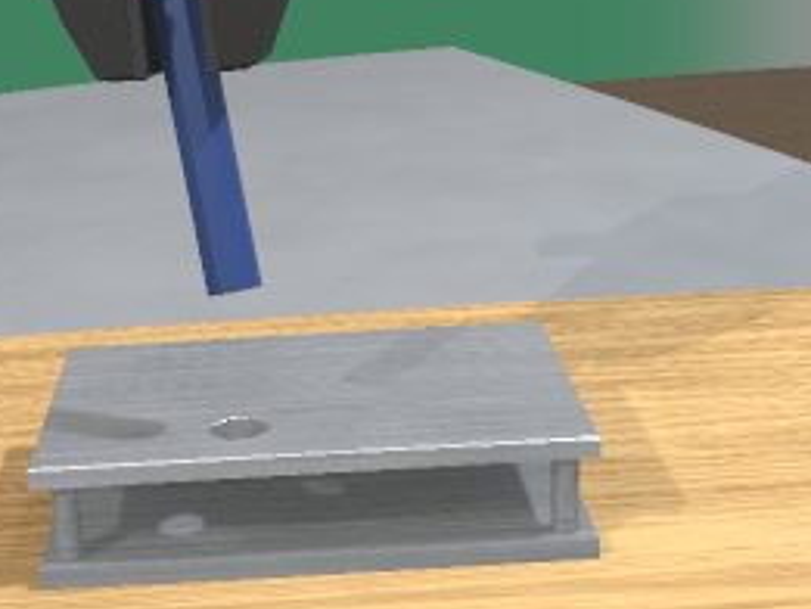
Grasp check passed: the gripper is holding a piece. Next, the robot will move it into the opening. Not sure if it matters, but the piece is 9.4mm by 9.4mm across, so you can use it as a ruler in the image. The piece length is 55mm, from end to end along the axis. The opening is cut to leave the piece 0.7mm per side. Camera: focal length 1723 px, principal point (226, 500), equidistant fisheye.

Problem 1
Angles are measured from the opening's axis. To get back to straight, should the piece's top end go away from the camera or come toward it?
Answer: Toward
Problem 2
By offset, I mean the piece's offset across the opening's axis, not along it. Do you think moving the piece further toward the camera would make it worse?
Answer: Yes
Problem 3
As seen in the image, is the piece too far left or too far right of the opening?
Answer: Too far right
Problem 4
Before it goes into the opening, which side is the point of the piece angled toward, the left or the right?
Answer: It's angled toward the right.
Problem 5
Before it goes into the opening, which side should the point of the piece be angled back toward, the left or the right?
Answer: It should be angled back toward the left.
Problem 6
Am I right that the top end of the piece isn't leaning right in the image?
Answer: Yes
